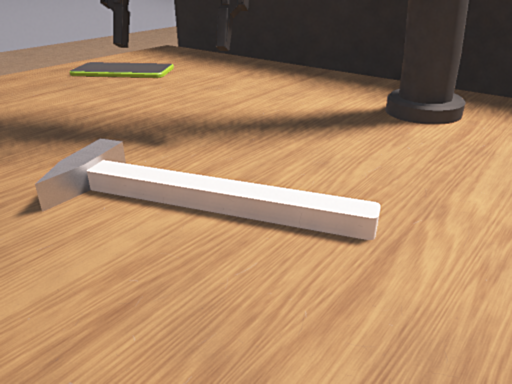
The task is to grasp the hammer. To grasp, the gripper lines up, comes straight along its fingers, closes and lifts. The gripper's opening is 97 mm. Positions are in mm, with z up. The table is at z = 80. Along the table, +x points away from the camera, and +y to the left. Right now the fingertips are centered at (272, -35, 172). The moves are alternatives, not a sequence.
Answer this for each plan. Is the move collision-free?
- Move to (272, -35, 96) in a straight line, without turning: Yes.
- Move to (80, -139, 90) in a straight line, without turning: No.
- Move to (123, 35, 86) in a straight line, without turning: No.
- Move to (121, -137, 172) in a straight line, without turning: Yes.
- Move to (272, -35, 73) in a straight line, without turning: No.
